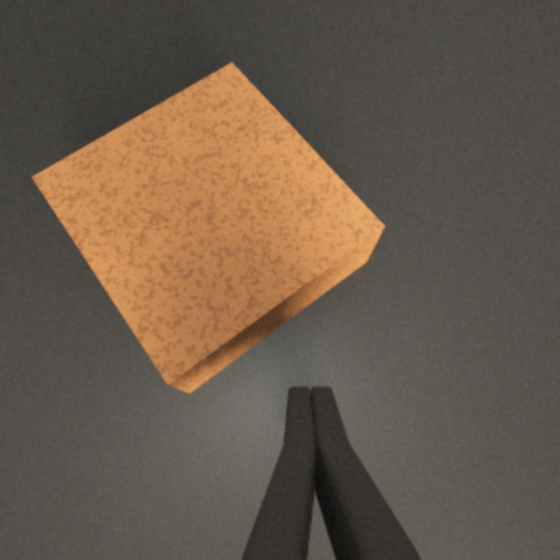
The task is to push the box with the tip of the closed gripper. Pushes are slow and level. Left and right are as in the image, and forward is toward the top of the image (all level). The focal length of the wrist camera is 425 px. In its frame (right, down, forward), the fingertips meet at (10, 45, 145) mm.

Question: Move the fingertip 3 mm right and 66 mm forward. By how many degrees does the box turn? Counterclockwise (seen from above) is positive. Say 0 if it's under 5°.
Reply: 27

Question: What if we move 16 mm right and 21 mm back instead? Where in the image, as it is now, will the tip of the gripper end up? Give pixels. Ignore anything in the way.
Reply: (360, 482)

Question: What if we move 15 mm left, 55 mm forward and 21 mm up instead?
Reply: (266, 238)
